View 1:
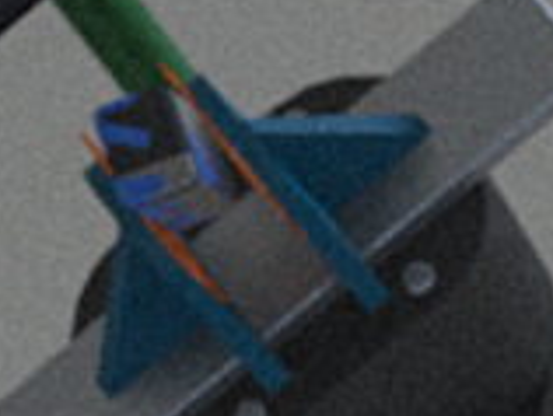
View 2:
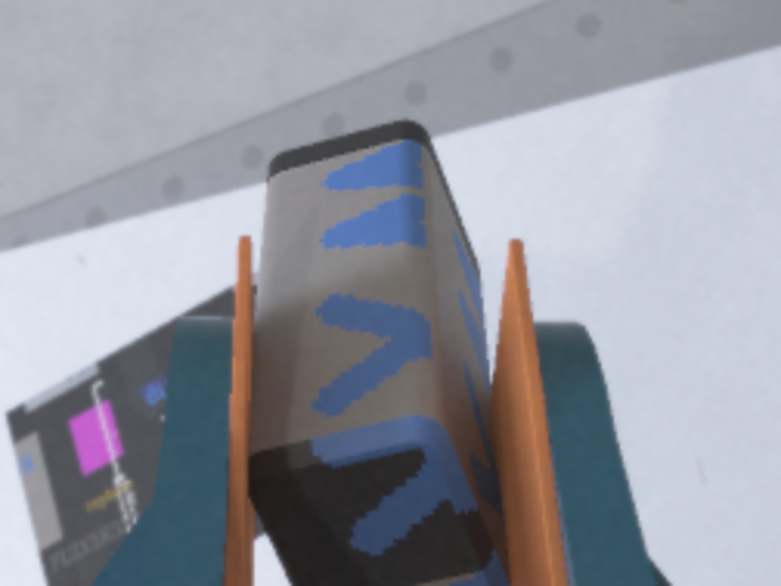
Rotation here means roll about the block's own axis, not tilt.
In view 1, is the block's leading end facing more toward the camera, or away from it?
Toward
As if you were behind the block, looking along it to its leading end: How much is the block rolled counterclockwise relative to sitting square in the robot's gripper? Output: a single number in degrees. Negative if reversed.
19.8
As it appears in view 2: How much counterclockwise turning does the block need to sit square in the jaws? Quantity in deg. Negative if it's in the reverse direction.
-19.8
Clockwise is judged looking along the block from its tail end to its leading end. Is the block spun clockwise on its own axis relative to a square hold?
No
